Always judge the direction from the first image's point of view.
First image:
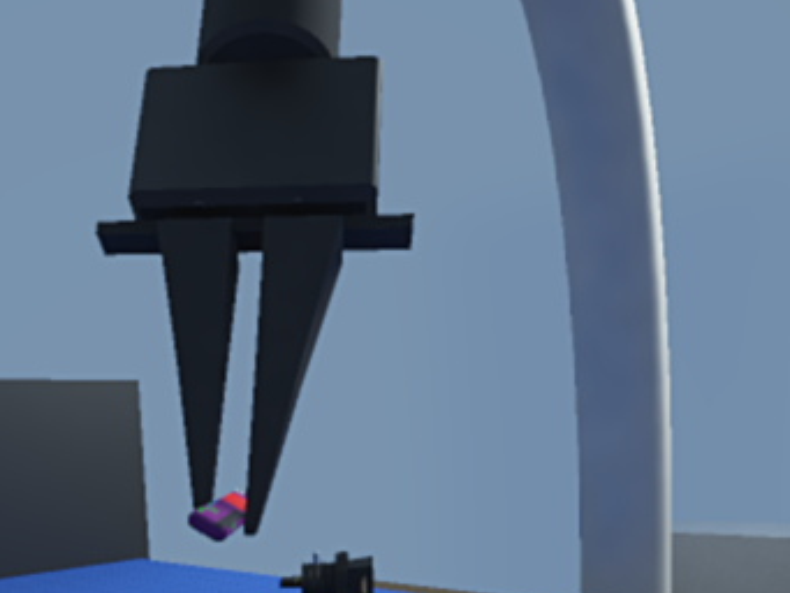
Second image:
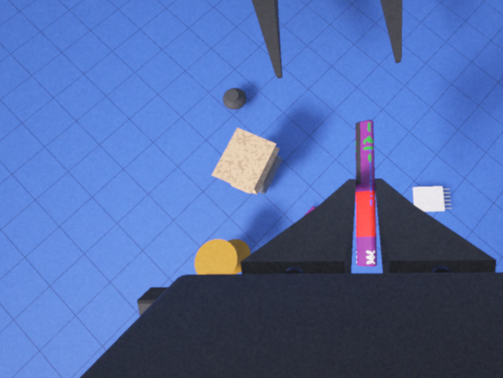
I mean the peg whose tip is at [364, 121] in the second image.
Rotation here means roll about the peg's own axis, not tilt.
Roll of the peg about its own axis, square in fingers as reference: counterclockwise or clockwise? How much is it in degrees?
Clockwise, 29 deg
